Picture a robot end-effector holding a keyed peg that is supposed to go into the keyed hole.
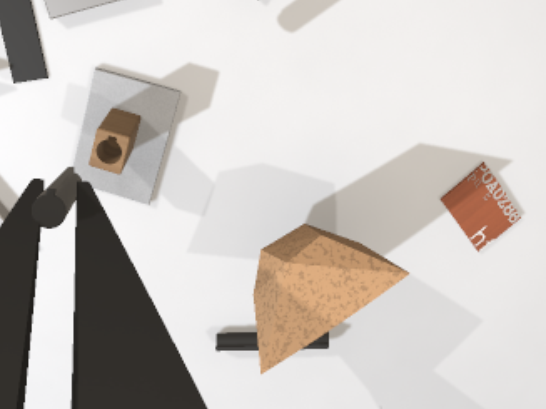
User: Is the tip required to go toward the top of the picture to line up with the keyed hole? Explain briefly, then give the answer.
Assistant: Tip at (69, 184), keyed hole at (109, 151)
Gap along the axis ≈ 35.7 mm
Pushed straight in, it lands at (94, 146)
Its miss has a component of 3.7 px toward the top of the picture
Scale that way ≈ 2.6 px/mm
Offset = 3.7 / 2.6 = 1.4 mm
Answer: No
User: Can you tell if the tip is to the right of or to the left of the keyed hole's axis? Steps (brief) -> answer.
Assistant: Tip at (69, 184), keyed hole at (109, 151)
Gap along the axis ≈ 35.7 mm
Pushed straight in, it lands at (94, 146)
Its miss has a component of 14.8 px left
Scale that way ≈ 2.73 px/mm
Offset = 14.8 / 2.73 = 5.4 mm
Answer: Left
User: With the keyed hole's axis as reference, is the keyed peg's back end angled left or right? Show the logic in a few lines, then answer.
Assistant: Tip at (69, 184)
50 mm back along its center line: (49, 211)
If it were straight, that would be at (17, 262)
The difference has a component of 28.0 px right
At about 4.01 px/mm, that's 28.0 / 4.01 = 7.0 mm
Its back end leans asin(7.0 / 50) = 8° that way, so its tip points left
Answer: Right
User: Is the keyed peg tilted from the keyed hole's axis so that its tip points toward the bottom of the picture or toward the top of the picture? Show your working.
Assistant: Tip at (69, 184)
50 mm back along its center line: (49, 211)
If it were straight, that would be at (17, 262)
The difference has a component of 50.9 px toward the top of the picture
At about 3.65 px/mm, that's 50.9 / 3.65 = 13.9 mm
Its back end leans asin(13.9 / 50) = 16° that way, so its tip points toward the bottom of the picture
Answer: Down
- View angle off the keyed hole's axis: 23 degrees
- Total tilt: 18 degrees
